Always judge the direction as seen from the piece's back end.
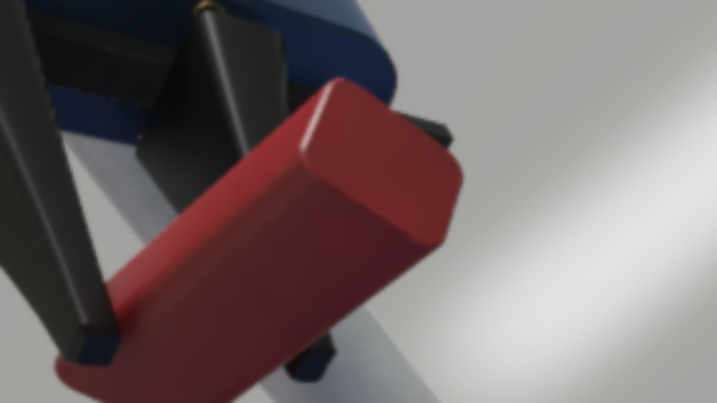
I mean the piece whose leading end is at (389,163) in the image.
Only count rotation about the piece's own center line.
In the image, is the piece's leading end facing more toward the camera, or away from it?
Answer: toward
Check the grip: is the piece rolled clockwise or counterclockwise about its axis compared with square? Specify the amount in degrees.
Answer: 27 degrees counterclockwise
